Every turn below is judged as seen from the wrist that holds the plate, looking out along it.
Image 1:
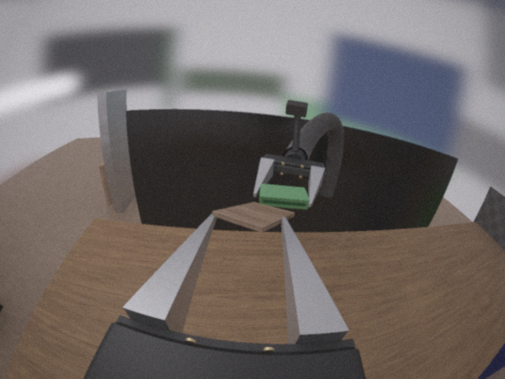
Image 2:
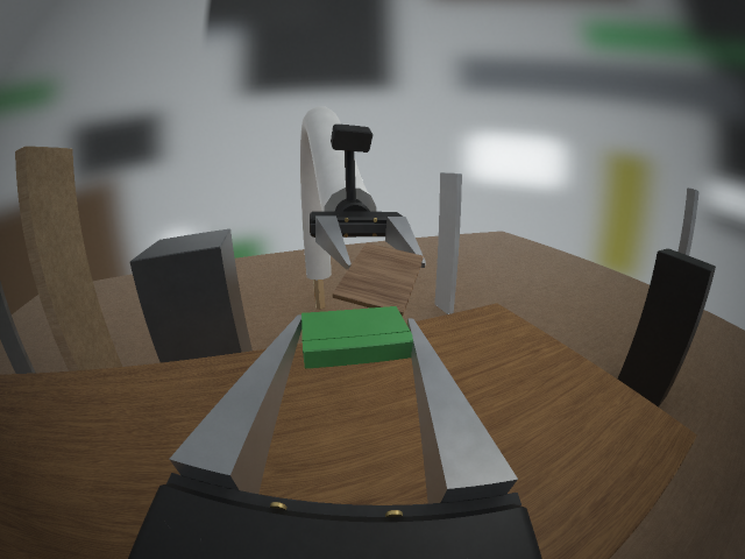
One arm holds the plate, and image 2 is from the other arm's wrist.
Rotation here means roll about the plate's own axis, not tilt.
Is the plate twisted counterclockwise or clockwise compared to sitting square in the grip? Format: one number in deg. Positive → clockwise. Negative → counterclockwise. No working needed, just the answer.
5

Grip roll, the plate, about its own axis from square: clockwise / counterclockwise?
Clockwise
